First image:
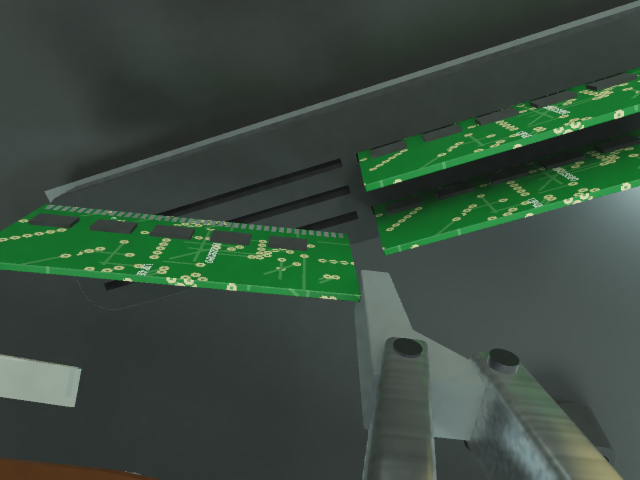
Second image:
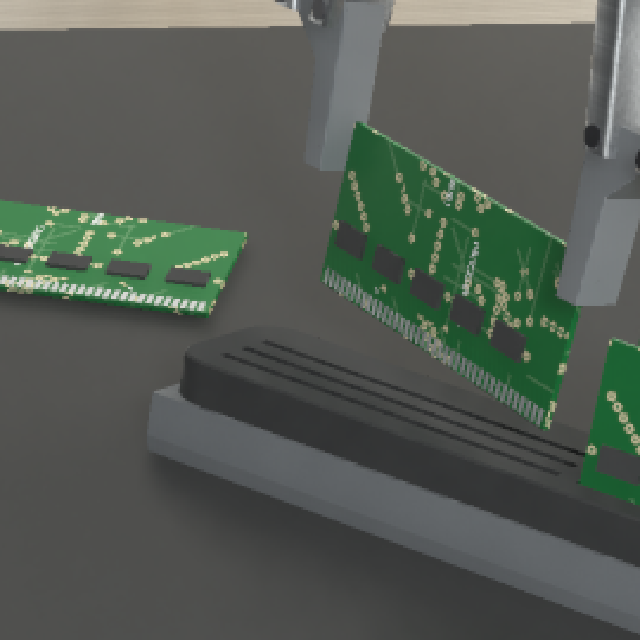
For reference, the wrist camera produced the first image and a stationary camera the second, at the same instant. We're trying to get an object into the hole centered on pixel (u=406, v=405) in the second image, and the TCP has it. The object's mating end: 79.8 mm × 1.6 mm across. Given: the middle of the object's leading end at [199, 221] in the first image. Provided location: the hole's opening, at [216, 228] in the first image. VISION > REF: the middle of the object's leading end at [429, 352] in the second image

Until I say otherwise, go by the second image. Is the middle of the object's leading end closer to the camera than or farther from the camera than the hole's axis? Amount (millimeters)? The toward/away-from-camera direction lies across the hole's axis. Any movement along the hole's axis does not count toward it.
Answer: farther, 5.6 mm
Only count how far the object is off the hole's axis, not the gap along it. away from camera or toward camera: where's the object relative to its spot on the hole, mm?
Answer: away from camera, 5.6 mm
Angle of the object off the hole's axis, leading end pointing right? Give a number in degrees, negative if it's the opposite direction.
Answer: -3
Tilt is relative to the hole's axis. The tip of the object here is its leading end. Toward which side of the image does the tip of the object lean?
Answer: Left
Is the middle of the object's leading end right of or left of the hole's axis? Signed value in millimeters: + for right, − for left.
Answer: 2.7
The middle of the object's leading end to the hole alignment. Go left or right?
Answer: left
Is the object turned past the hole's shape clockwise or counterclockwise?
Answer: clockwise
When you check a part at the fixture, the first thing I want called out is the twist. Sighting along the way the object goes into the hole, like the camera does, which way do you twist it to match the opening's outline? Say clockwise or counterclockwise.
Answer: counterclockwise
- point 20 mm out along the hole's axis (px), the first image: [199, 256]
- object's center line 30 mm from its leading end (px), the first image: [171, 267]
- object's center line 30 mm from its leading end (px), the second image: [462, 217]
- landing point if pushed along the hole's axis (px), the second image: [420, 400]
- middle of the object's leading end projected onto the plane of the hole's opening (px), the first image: [208, 209]
